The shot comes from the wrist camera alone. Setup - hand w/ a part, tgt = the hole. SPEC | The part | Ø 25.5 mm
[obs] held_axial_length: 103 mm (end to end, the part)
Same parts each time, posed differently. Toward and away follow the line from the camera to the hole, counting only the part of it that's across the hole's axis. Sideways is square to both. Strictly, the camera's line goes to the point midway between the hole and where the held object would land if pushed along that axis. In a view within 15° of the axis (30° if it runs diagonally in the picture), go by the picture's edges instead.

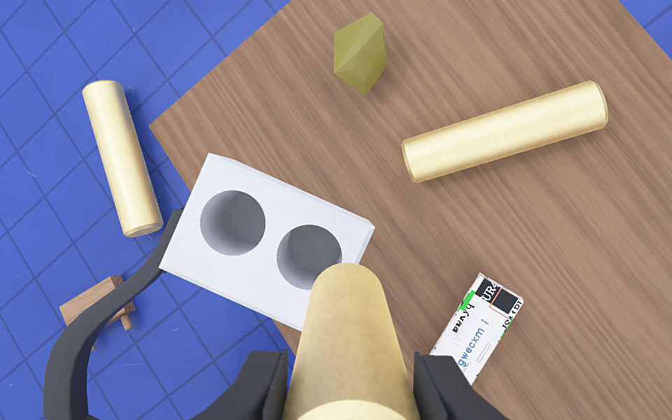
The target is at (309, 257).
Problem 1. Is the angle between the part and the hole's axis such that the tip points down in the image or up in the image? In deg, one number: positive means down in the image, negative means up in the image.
-4.1

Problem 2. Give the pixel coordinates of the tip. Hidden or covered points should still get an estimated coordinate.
(347, 297)

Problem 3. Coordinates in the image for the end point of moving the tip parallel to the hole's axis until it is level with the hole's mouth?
(346, 284)

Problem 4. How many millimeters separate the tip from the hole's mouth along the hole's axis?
Unclear when looking along the axis: probably 21 to 43 mm. A look from the side would help.

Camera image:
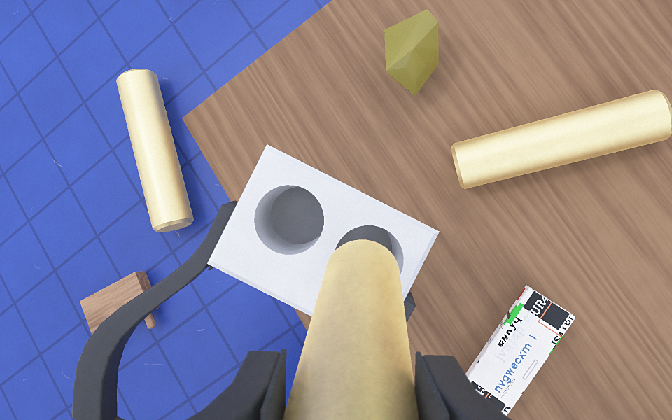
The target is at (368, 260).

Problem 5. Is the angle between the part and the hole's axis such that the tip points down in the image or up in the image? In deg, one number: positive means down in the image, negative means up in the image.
-11.3

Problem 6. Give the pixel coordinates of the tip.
(362, 273)

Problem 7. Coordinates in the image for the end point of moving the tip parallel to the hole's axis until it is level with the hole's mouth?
(361, 268)

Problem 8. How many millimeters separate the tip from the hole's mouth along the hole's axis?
Unclear when looking along the axis: probably 10 to 31 mm. A look from the side would help.

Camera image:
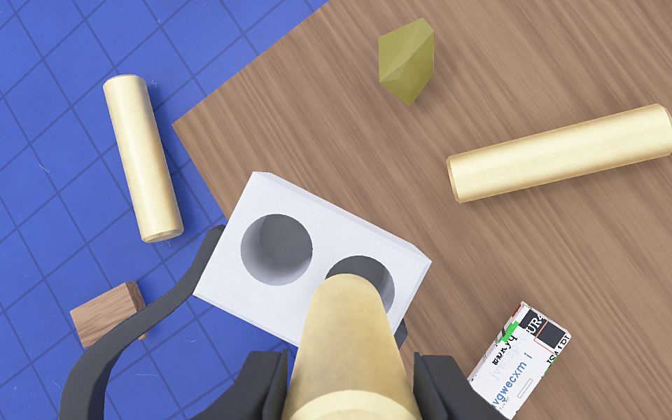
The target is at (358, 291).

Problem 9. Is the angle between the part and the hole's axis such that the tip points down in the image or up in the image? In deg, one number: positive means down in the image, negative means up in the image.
0.0

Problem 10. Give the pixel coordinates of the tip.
(345, 308)

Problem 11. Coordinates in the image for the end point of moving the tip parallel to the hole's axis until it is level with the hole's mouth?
(345, 304)

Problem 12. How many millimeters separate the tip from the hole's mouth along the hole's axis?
Unclear when looking along the axis: probably 3 to 23 mm. A look from the side would help.

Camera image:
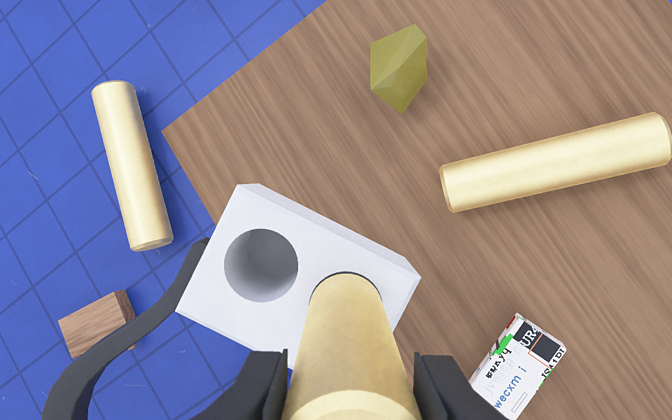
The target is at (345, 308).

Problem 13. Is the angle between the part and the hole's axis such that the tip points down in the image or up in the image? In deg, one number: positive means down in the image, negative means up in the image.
0.0

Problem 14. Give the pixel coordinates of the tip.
(345, 308)

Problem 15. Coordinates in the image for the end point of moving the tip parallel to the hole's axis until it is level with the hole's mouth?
(345, 308)

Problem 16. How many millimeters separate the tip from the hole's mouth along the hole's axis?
Unclear when looking along the axis: probably 0 to 17 mm. A look from the side would help.

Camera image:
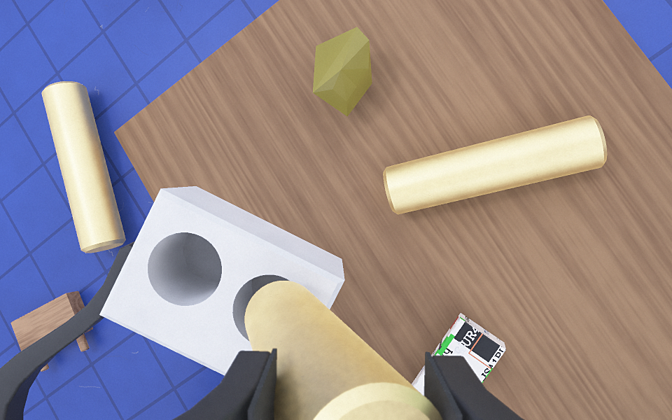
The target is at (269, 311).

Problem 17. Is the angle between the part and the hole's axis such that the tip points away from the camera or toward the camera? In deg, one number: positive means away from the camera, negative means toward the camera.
7.0

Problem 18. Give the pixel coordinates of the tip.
(281, 316)

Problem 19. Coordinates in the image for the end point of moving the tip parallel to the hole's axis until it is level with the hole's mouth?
(282, 312)

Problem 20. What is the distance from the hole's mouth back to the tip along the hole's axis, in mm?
5 mm

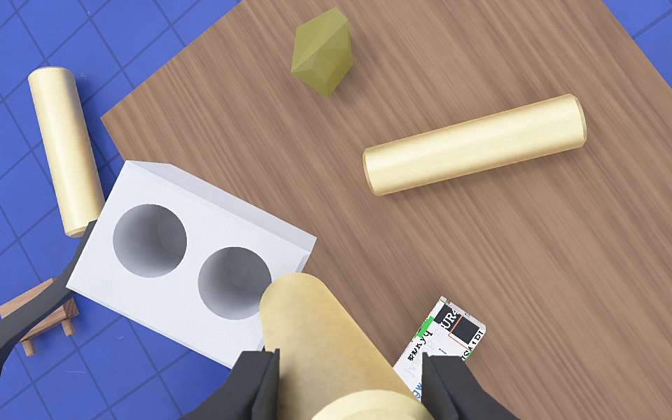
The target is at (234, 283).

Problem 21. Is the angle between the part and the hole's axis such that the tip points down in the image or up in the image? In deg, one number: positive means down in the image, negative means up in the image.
-0.4

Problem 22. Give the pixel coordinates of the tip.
(296, 308)

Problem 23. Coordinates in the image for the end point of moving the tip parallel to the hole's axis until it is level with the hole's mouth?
(296, 306)

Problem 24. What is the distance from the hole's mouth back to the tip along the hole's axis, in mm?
3 mm

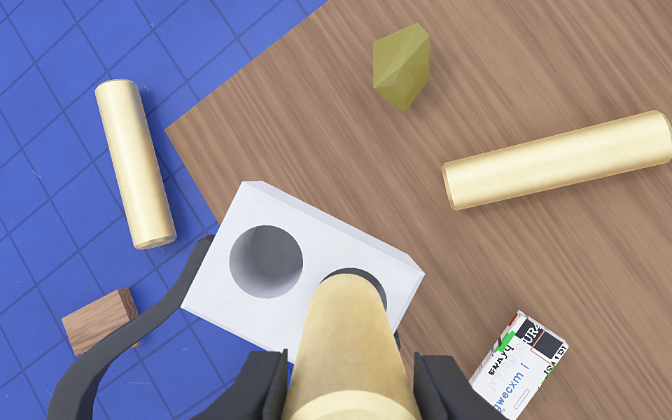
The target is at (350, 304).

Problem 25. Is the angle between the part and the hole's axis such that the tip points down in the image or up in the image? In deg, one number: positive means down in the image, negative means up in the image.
0.0

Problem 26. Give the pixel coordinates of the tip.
(345, 308)

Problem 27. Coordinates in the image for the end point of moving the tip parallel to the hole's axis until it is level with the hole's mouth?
(345, 307)

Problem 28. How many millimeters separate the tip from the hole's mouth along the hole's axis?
Unclear when looking along the axis: probably 0 to 18 mm. A look from the side would help.

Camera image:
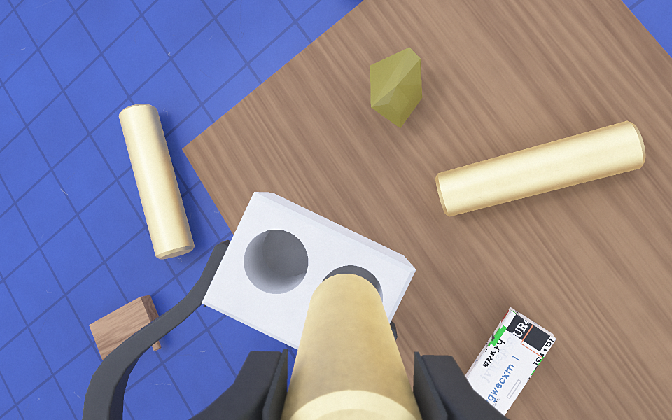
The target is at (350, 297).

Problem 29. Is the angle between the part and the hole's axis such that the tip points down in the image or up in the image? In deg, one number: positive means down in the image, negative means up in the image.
-1.7

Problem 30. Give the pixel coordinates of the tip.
(345, 308)

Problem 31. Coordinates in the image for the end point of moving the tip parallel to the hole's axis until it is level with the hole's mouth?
(346, 294)

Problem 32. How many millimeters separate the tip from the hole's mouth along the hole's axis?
Unclear when looking along the axis: probably 23 to 45 mm. A look from the side would help.
